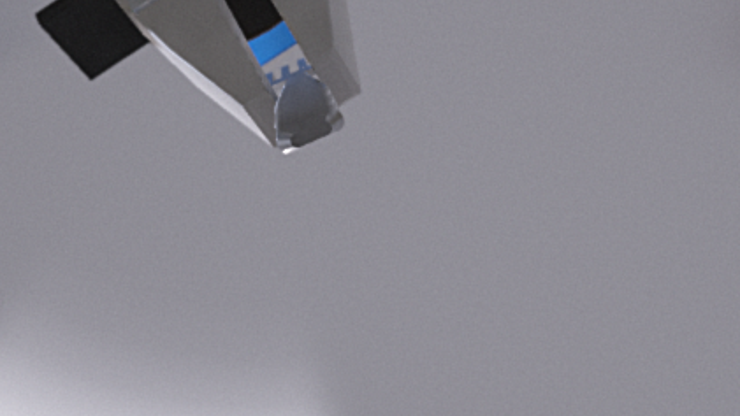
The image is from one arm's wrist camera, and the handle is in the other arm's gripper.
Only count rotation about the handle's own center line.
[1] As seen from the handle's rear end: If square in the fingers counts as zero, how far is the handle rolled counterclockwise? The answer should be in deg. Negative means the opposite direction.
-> 9

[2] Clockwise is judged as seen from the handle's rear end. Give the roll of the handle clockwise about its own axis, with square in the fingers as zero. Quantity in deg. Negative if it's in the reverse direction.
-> -9

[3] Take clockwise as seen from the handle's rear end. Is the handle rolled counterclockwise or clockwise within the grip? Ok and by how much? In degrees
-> Counterclockwise, 9 deg

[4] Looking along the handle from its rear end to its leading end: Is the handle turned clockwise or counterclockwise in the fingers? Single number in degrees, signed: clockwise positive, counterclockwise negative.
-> -9
